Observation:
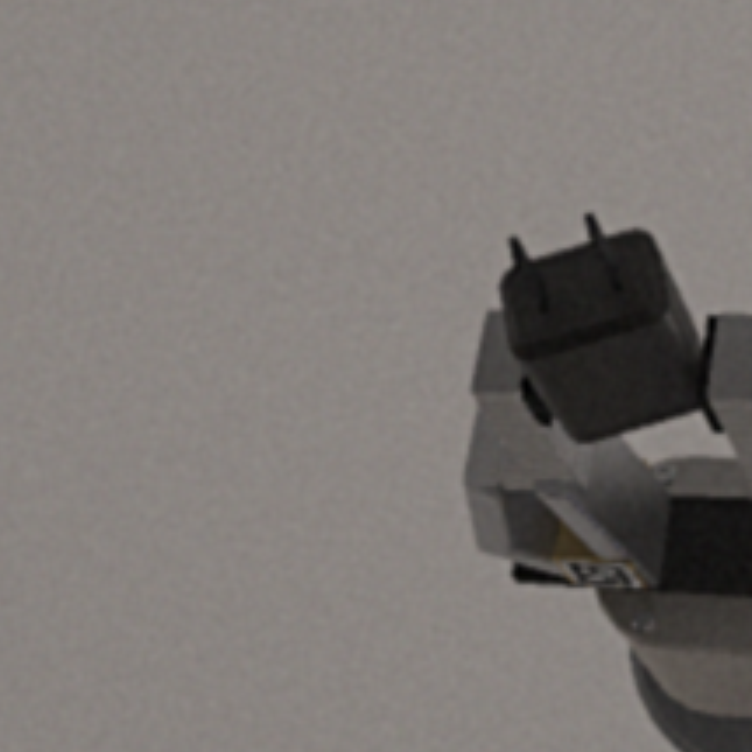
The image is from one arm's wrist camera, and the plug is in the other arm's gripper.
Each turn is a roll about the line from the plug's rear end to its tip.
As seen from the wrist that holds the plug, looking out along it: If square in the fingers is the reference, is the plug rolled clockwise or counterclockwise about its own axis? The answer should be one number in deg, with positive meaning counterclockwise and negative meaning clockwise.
-19.8
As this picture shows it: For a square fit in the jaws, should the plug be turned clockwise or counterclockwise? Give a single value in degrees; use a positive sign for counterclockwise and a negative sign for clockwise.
-19.8
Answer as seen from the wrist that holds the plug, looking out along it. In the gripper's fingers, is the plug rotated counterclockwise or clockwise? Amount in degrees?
19.8° clockwise
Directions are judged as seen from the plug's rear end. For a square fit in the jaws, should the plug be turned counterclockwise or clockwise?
counterclockwise
